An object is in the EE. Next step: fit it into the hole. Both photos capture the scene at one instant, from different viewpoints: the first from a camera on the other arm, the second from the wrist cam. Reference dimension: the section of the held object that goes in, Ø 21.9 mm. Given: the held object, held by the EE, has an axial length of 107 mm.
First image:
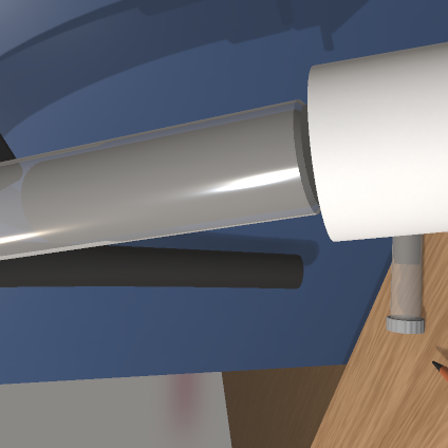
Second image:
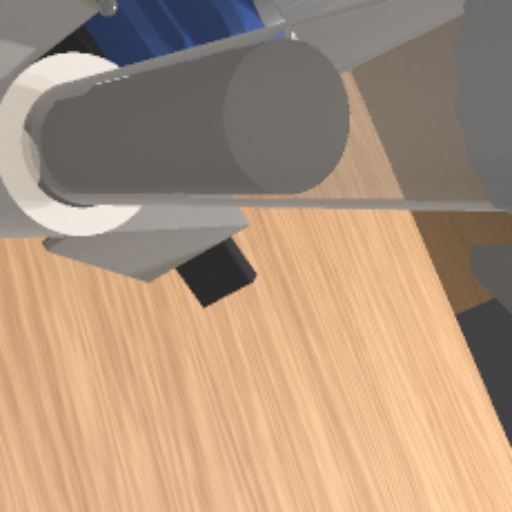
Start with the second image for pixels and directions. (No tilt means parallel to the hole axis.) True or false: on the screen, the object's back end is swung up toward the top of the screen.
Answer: False

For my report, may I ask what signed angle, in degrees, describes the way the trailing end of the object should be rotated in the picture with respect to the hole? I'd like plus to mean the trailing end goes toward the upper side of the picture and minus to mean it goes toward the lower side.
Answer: +3°
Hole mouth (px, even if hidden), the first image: [326, 155]
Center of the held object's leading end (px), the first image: [314, 156]
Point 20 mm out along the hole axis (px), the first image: [227, 168]
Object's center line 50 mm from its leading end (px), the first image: [91, 196]
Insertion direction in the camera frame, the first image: [0.97, -0.10, -0.22]
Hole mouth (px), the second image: [81, 144]
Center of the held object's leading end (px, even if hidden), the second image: [85, 142]
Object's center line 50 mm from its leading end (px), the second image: [245, 122]
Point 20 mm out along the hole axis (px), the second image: [132, 131]
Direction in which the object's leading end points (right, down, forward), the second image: [-0.44, -0.07, 0.90]
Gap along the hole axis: 2.2 mm
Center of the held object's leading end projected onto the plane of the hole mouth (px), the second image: [80, 144]
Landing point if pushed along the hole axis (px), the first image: [326, 155]
